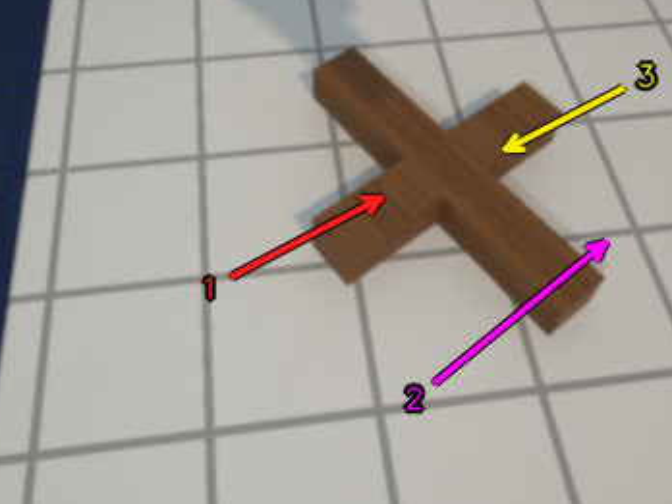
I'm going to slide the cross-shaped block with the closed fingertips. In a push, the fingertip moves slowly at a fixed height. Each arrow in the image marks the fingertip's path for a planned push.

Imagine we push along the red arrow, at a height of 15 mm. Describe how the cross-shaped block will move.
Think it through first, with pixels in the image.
The push goes from [232, 276] to [380, 198].
In the image, it goes mostly right.
The center of mass is at [441, 177]. Projected to the push's height, it's at [442, 170].
The push's line passes through the center of mass.
Pushing right, through the center of mass, slides it with almost no turn.
Answer: It slides along with almost no turn.
